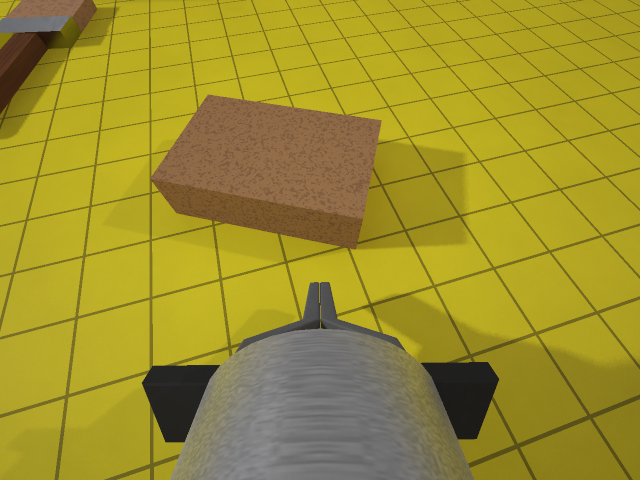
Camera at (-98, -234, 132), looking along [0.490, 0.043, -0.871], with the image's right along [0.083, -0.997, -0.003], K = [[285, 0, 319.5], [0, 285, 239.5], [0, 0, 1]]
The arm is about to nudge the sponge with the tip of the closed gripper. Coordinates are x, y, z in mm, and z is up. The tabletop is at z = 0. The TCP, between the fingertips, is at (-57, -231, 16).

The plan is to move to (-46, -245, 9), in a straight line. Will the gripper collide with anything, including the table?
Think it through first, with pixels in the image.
Path of the gripper's tip: (319, 291) to (353, 275)
Height above the table: 16 mm to 9 mm
Nothing is in the way.
Answer: No.
